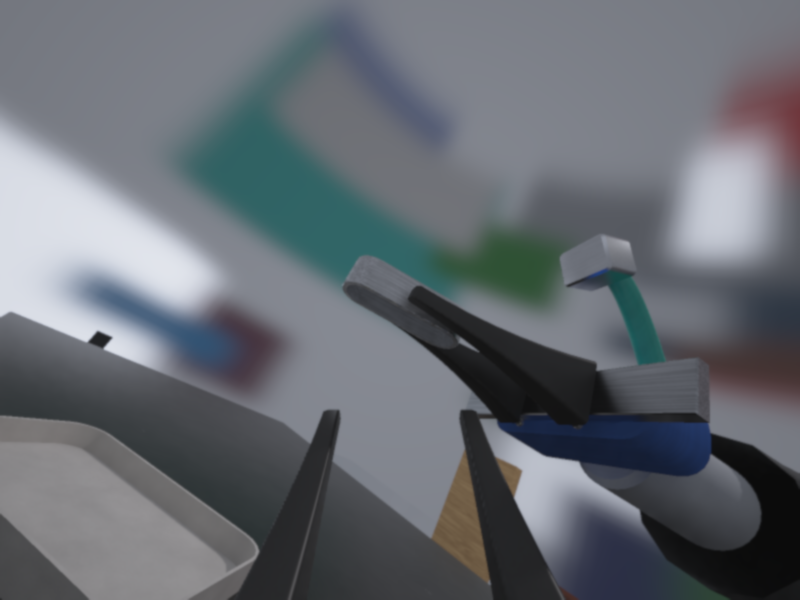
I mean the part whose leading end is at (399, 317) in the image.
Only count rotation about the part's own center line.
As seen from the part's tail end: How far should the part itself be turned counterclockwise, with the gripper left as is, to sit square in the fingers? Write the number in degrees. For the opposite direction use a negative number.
4
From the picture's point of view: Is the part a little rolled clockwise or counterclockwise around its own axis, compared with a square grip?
Counterclockwise
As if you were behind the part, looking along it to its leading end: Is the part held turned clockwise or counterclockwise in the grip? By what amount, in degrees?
Clockwise, 4 degrees
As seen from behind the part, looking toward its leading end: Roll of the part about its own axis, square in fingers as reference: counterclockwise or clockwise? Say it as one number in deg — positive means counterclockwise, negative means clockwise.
-4
